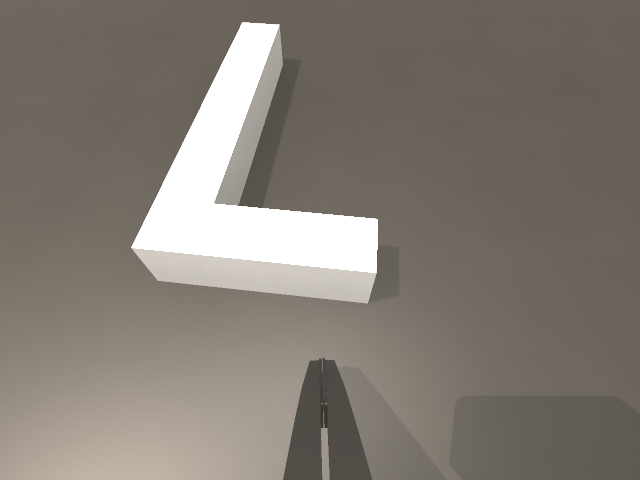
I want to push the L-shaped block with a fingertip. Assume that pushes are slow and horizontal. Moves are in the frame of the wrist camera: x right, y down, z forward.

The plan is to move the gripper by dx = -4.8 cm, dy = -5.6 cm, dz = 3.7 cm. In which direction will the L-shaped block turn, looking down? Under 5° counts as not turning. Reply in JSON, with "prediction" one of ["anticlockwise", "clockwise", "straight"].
{"prediction": "clockwise"}

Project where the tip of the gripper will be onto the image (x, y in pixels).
(206, 203)

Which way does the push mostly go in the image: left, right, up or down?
up

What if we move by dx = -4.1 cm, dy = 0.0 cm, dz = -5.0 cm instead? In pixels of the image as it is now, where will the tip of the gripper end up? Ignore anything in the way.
(82, 475)

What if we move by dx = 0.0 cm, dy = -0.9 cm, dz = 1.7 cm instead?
(321, 325)
